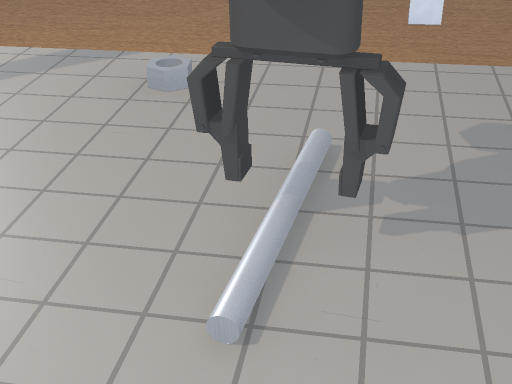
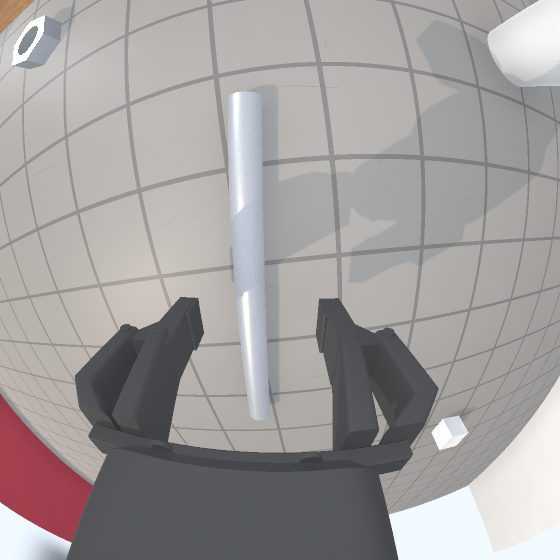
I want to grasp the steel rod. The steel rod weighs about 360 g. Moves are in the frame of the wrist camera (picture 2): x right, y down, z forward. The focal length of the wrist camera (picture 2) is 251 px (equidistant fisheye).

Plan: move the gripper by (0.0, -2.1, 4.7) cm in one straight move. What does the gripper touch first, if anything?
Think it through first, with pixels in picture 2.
Path of the gripper's tip: (258, 317) to (264, 275)
Height above the table: 3.1 cm to -2.0 cm
After 3.1 cm, a finger hits the table at (313, 273).
Answer: The table
